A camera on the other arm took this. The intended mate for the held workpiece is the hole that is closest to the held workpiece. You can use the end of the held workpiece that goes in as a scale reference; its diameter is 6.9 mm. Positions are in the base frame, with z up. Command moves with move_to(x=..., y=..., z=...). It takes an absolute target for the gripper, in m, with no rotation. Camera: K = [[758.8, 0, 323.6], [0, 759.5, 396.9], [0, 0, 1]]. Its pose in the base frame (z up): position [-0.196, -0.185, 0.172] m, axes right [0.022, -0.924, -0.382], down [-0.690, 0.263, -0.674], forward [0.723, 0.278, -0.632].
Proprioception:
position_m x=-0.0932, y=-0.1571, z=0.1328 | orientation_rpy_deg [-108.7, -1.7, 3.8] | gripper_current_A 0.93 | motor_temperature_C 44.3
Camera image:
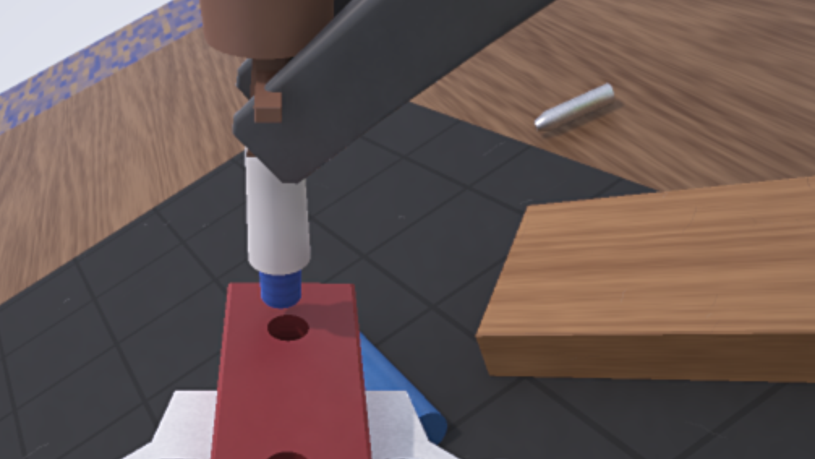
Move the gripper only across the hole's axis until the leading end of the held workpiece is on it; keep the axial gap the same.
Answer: move_to(x=-0.0968, y=-0.1583, z=0.1323)
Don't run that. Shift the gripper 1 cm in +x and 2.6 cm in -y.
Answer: move_to(x=-0.0832, y=-0.1831, z=0.1328)
